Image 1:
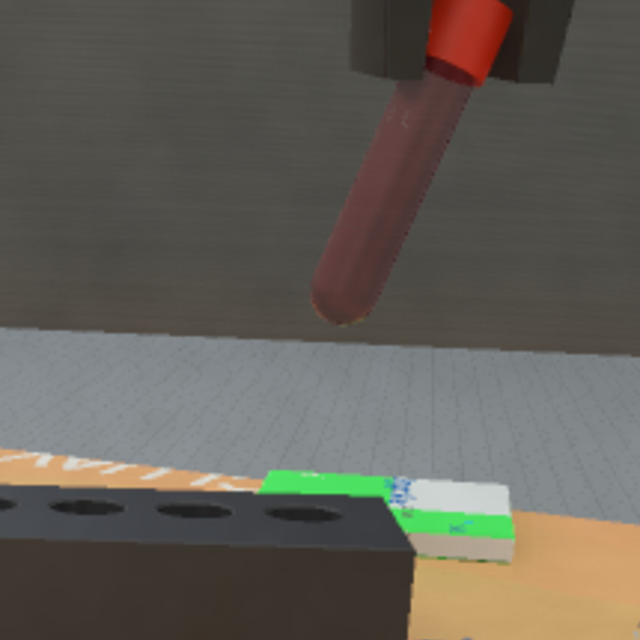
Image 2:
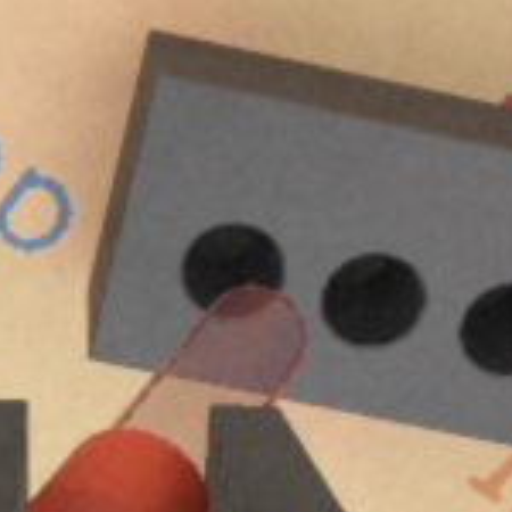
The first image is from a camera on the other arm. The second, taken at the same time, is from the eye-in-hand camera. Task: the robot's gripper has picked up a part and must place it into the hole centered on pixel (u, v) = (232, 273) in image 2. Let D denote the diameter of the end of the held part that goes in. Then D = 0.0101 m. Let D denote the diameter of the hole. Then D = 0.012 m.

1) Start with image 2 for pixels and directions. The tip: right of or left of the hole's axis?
right
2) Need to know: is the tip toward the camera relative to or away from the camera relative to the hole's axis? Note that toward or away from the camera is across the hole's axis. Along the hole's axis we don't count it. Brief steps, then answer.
Image 2: tip at (266, 319), hole at (232, 273)
Image 1: tip at (330, 322), hole at (304, 512)
Let g be the gap along the axis, d the offset away from image 2's camera, and s the offset to the right in image 2
s ≈ 2.3 mm
In image 2 it looks 5.1 mm out along the axis: 0.38 g + 0.93 d - 0.02 s = 5.1
In image 1 it looks 28.0 mm out along the axis: 0.98 g + 0.18 d - 0.12 s = 28.0
Solving: g = 30.1 mm, d = -6.8 mm
=> toward
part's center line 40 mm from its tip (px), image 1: (451, 48)
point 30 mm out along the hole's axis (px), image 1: (318, 318)
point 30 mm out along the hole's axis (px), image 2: (258, 384)
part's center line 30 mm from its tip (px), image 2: (166, 457)
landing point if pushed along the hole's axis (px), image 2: (239, 216)
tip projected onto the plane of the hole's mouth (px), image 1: (314, 522)
